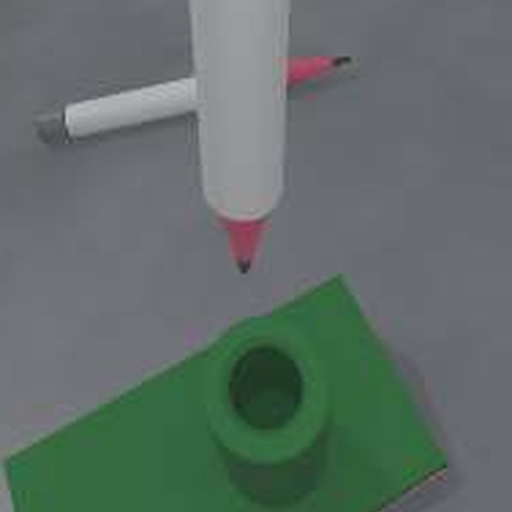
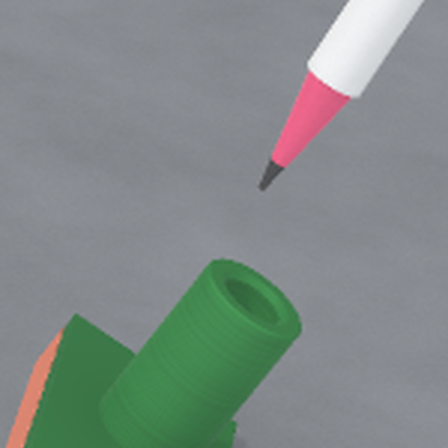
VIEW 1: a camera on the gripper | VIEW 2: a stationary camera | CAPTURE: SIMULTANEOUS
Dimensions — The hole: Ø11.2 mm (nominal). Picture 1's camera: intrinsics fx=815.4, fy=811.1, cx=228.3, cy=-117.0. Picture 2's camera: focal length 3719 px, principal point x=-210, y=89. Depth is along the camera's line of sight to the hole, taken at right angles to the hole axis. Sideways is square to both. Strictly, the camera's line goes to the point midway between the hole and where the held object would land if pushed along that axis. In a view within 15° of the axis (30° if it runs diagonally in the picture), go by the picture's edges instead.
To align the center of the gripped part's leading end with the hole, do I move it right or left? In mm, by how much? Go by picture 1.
Right, 1 mm
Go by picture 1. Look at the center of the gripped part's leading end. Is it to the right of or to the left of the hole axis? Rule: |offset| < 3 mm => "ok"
ok
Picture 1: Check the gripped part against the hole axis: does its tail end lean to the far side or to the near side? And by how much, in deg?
Far side, 5 deg
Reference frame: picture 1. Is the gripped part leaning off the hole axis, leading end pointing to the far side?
No
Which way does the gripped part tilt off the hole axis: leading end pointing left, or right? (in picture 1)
Left
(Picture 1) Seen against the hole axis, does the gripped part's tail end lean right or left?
Right
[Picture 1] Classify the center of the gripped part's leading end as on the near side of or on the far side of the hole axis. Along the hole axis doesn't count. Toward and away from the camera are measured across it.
Far side
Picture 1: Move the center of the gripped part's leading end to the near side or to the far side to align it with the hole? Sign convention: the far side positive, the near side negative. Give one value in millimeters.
-11
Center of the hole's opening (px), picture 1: x=265, y=384
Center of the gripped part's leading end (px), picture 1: x=244, y=271
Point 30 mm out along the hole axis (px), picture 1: x=255, y=313
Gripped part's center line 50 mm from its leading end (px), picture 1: x=240, y=44
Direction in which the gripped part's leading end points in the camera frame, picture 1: [0.02, 0.79, 0.62]
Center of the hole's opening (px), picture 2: x=255, y=297
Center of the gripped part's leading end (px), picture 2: x=260, y=189
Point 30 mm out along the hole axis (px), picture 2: x=359, y=168
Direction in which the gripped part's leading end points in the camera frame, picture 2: [-0.49, 0.81, 0.34]
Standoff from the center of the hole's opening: 16 mm
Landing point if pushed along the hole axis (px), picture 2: x=207, y=256
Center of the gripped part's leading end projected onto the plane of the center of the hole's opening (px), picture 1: x=250, y=310
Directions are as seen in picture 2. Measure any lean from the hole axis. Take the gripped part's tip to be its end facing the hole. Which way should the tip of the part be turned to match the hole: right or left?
Left
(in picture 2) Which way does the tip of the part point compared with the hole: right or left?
Right
